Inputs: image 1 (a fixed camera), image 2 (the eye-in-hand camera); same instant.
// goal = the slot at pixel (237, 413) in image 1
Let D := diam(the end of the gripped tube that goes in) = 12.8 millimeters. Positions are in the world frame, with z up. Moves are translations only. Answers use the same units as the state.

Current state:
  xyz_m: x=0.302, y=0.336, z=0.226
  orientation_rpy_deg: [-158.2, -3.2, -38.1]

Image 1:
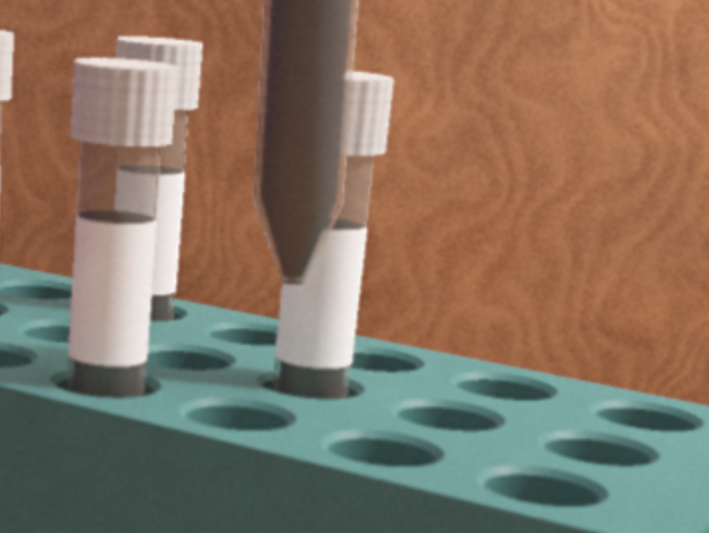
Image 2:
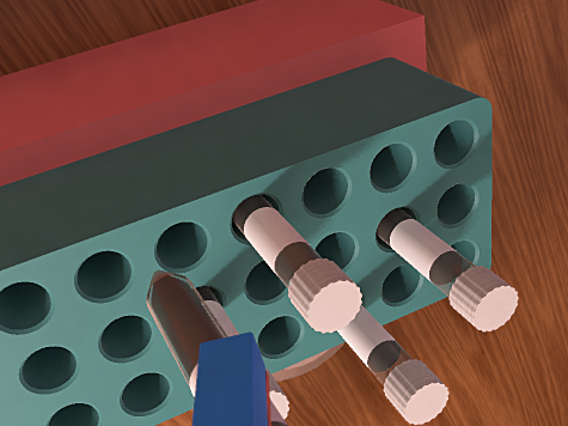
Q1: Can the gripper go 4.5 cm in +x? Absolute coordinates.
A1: x=0.347, y=0.336, z=0.226
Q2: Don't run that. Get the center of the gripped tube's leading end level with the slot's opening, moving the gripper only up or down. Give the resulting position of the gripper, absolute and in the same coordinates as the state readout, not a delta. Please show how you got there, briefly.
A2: Now at x=0.302, y=0.336, z=0.226
Move by x=0.000, y=0.000, z=-0.025
x: 0.302 + 0.000 = 0.302
y: 0.336 + 0.000 = 0.336
z: 0.226 - 0.025 = 0.201
Final answer: x=0.302, y=0.336, z=0.201
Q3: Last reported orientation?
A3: [-158.2, -3.2, -38.1]
